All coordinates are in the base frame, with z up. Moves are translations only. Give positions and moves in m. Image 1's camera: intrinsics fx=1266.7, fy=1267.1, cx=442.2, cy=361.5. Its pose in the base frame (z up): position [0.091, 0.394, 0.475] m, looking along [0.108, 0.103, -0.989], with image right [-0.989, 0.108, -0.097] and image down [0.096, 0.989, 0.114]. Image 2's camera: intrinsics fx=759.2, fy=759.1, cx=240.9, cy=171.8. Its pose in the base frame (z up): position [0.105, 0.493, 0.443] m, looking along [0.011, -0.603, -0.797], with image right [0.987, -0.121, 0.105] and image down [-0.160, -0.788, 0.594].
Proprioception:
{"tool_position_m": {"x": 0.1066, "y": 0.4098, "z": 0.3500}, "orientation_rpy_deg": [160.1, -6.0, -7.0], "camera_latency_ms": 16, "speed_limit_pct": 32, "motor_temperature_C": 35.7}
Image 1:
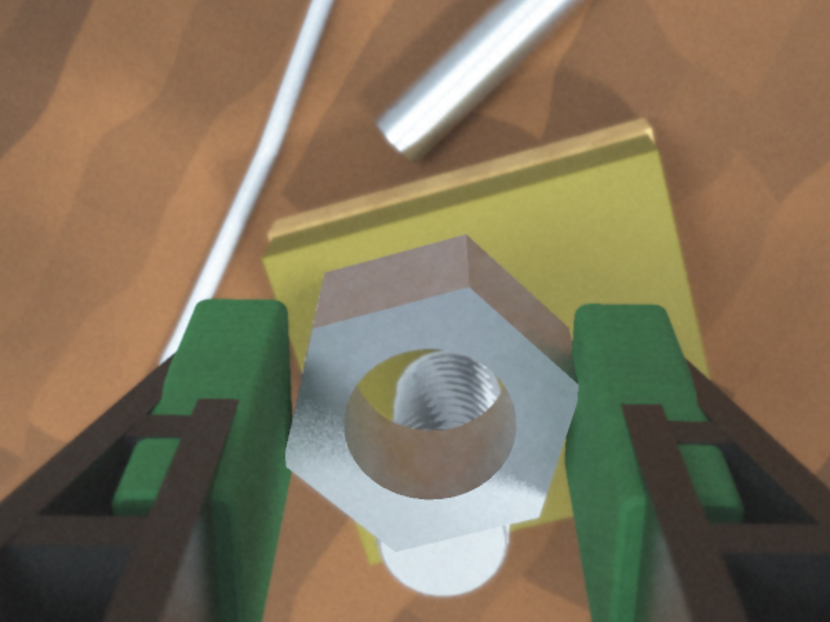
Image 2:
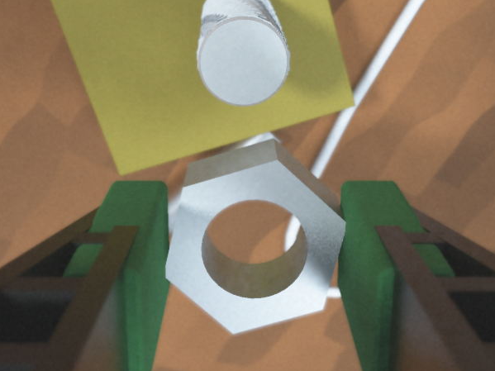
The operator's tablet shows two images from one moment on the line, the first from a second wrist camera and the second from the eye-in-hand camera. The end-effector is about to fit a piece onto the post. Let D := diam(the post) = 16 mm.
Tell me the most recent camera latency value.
16 ms
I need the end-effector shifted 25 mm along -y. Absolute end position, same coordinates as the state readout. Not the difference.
{"x": 0.1066, "y": 0.3848, "z": 0.3500}
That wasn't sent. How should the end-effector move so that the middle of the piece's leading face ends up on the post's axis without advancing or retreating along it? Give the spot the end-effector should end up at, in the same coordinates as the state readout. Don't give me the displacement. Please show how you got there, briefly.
Now at {"x": 0.1066, "y": 0.4098, "z": 0.3500}
Move by {"x": 0.0023, "y": 0.0245, "z": -0.0067}
x: 0.1066 + 0.0023 = 0.1089
y: 0.4098 + 0.0245 = 0.4343
z: 0.3500 - 0.0067 = 0.3433
Final answer: {"x": 0.1089, "y": 0.4343, "z": 0.3433}
